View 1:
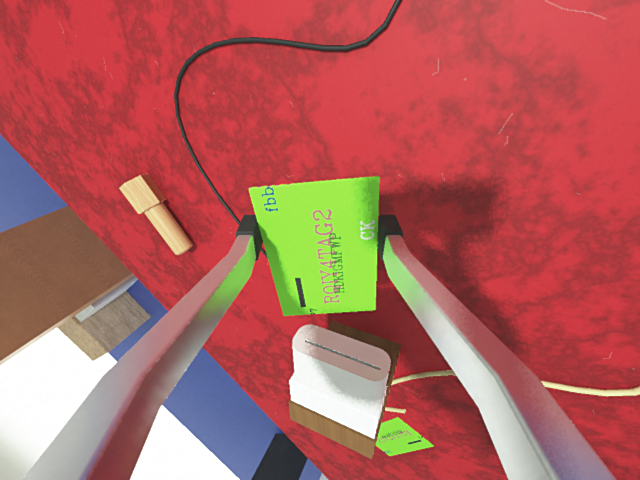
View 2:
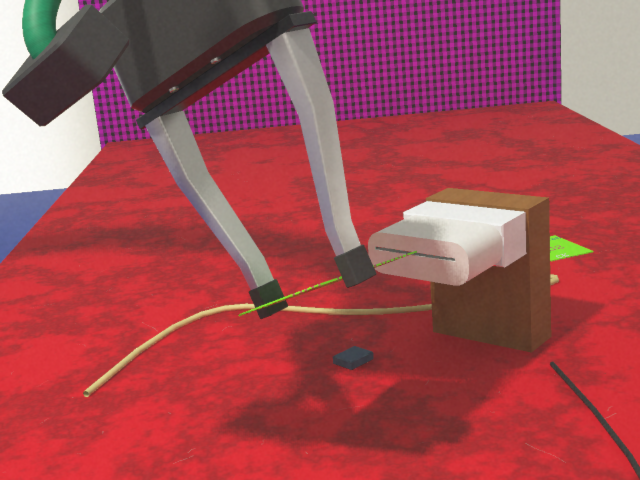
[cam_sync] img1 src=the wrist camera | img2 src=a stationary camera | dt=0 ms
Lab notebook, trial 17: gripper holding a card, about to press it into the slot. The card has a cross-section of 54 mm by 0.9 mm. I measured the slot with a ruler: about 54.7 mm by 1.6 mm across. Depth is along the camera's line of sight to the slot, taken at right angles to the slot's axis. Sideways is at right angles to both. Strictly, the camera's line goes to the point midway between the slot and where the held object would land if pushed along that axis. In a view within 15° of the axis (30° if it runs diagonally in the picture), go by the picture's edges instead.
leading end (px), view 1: [329, 312]
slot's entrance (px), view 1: [340, 354]
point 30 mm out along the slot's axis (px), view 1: [342, 324]
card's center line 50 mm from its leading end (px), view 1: [321, 248]
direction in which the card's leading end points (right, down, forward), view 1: [0.10, 0.78, 0.62]
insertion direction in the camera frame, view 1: [0.00, 0.83, 0.55]
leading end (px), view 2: [377, 266]
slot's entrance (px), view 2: [413, 253]
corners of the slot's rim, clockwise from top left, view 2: [376, 246], [453, 258], [453, 261], [376, 249]
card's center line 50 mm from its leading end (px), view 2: [322, 285]
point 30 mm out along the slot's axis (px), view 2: [384, 269]
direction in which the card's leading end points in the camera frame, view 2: [0.59, -0.16, 0.79]
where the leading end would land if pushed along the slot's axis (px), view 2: [422, 242]
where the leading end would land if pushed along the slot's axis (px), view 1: [327, 359]

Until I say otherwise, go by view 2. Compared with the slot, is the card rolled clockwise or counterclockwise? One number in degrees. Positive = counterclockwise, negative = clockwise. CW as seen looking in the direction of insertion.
24

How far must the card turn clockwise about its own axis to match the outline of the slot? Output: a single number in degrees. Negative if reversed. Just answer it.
24

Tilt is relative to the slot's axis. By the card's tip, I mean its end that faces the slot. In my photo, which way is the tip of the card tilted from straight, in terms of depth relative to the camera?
Away from the camera

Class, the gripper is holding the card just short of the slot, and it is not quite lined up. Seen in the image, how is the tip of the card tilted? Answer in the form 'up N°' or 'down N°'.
down 5°

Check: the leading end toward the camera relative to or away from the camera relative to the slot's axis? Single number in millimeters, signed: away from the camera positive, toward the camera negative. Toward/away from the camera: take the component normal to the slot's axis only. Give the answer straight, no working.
-9

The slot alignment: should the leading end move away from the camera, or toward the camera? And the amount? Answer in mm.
away, 9 mm
